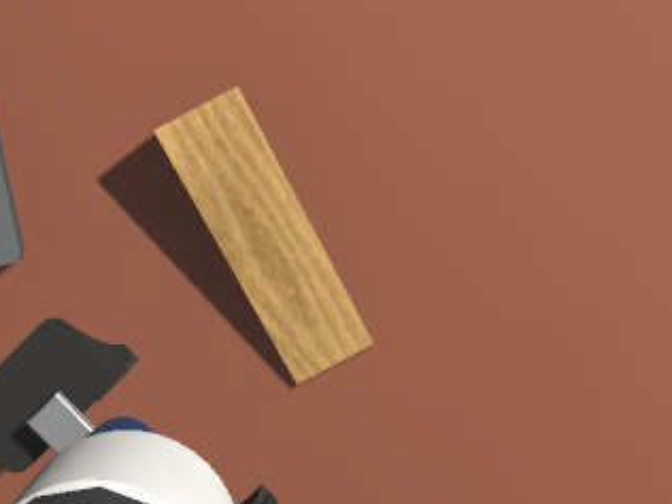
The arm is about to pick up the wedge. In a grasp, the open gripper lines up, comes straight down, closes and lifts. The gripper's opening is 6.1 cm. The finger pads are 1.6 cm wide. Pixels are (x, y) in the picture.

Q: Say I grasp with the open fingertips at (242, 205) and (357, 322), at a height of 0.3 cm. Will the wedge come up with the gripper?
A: No
